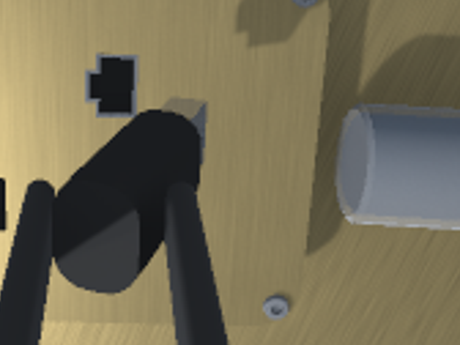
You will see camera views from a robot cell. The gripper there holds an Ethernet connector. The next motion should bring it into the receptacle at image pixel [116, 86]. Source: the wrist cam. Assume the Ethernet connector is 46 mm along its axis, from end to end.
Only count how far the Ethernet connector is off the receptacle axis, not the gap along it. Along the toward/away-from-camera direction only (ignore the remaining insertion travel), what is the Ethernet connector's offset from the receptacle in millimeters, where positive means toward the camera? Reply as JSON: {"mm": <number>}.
{"mm": -2.5}

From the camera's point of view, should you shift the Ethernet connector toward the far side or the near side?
The near side

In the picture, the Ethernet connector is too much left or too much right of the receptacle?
Too much right

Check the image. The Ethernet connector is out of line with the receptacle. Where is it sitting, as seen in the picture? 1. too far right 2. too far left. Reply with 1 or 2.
1

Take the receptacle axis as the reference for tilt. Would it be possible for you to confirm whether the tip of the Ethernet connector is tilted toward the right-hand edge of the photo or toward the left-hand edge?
It is tilted toward the right-hand edge.

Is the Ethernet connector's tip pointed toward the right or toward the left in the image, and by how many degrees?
Toward the right, 20.0°

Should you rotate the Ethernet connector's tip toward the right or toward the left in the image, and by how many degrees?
Toward the left, 20.0°
